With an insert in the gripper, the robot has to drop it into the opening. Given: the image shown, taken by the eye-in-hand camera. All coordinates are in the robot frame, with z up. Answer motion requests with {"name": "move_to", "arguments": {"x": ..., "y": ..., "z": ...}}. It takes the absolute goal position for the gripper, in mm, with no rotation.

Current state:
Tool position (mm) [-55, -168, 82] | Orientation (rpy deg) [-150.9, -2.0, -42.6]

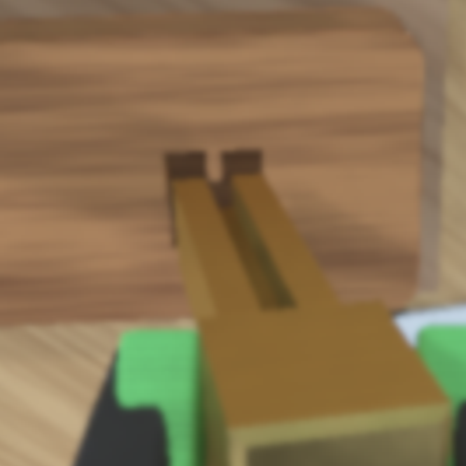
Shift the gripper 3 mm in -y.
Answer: {"name": "move_to", "arguments": {"x": -55, "y": -171, "z": 82}}
